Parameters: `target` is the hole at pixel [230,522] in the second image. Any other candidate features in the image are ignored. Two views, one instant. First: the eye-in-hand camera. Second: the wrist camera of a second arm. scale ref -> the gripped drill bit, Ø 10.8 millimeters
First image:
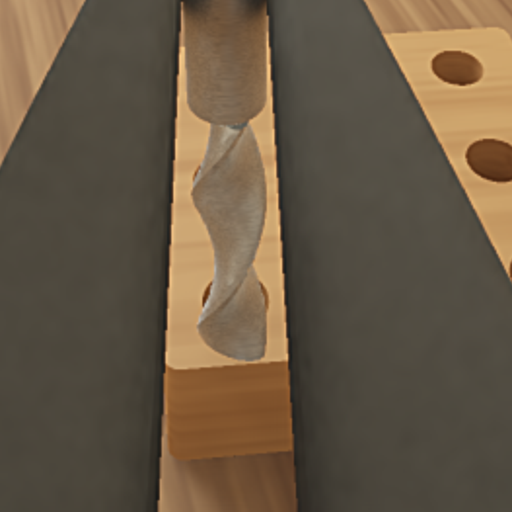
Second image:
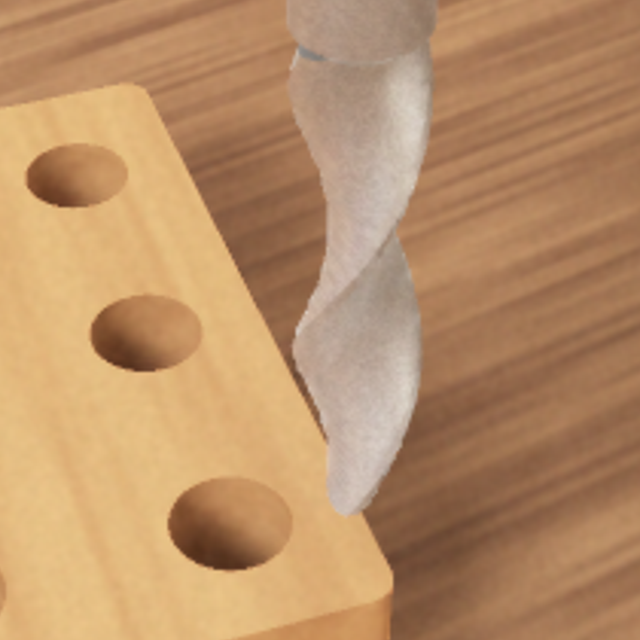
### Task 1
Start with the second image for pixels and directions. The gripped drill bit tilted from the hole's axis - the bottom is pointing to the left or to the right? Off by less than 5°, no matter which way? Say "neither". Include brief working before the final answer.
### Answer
Bottom at (355, 470)
30 mm back along its center line: (358, 209)
If it were straight, that would be at (367, 204)
The difference has a component of 8.9 px to the left
At about 12.93 px/mm, that's 8.9 / 12.93 = 0.7 mm
Its back end leans asin(0.7 / 30) = 1° that way, so its bottom points to the right
So: neither

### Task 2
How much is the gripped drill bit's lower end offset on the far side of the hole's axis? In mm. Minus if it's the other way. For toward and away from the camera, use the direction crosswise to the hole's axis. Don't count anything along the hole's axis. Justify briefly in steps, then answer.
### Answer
The second image: bottom at (355, 470), hole at (230, 522)
The first image: bottom at (232, 343), hole at (235, 300)
Let g be the gap along the axis, d the offset away from the second image's camera, and s the offset to the right in the second image
s ≈ 10.9 mm
In the second image it looks 4.5 mm out along the axis: 0.66 g + 0.75 d - 0.03 s = 4.5
In the first image it looks -0.5 mm across the axis (right is positive): 0.97 d - 0.26 s = -0.5
Solving: g = 4.6 mm, d = 2.4 mm
So: 2.4

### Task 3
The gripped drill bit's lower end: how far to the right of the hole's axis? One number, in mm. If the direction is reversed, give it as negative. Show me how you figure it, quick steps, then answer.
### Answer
Bottom at (355, 470), hole at (230, 522)
Gap along the axis ≈ 4.6 mm
Pushed straight in, it lands at (353, 505)
Its miss has a component of 123.1 px to the right
Scale that way ≈ 11.31 px/mm
Offset = 123.1 / 11.31 = 10.9 mm
So: 10.9

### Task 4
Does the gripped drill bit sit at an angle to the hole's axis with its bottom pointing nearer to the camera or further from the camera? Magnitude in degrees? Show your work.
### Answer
If it were straight, the gripped drill bit would be seen about 43° from end-on
It's seen about 42° from end-on
Its back end leans 43 - 42 = 1° nearer to the camera, so its bottom points further from the camera
So: Further, 1°
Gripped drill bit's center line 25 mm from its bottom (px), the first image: (229, 223)
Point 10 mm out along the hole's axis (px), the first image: (235, 258)
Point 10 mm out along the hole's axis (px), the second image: (229, 443)
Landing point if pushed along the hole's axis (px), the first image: (232, 362)
